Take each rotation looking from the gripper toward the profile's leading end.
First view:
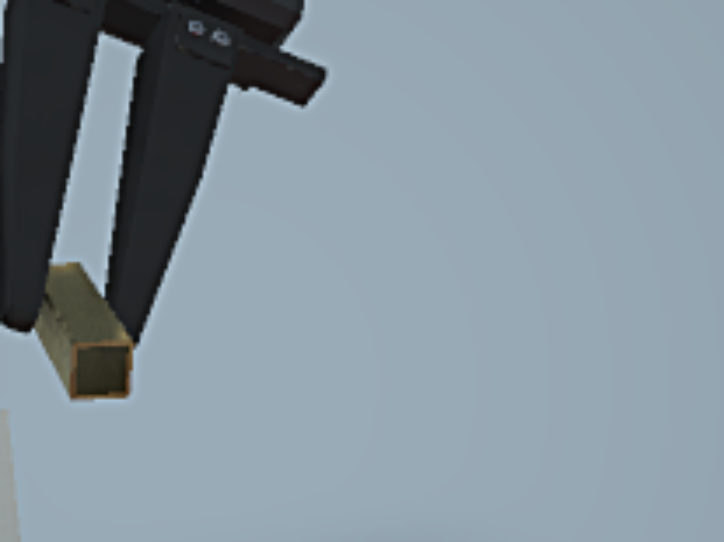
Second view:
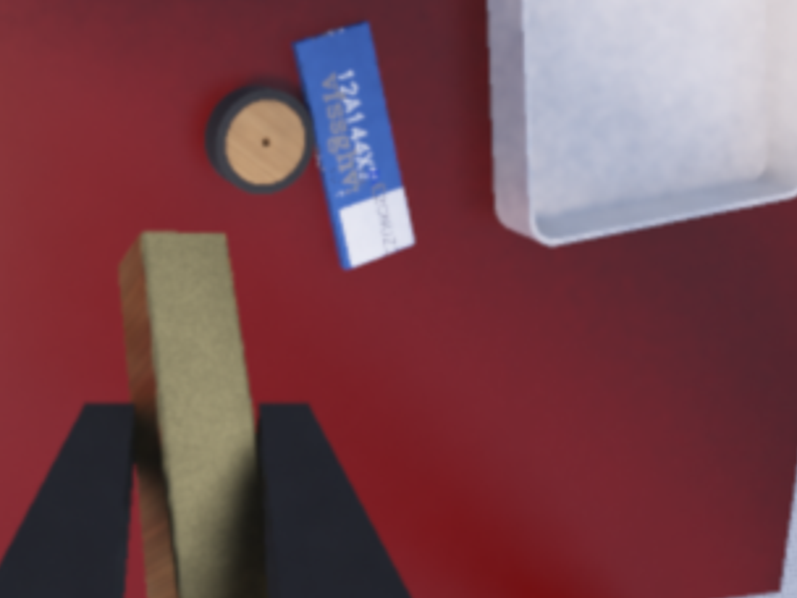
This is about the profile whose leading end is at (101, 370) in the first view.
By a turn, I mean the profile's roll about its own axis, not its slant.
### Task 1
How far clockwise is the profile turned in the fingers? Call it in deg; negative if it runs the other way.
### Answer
18
